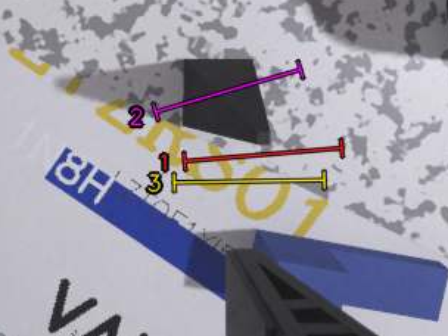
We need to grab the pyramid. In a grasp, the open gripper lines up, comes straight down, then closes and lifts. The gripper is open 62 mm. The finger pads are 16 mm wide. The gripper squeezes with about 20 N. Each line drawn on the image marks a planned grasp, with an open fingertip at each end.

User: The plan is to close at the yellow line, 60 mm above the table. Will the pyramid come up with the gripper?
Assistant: No
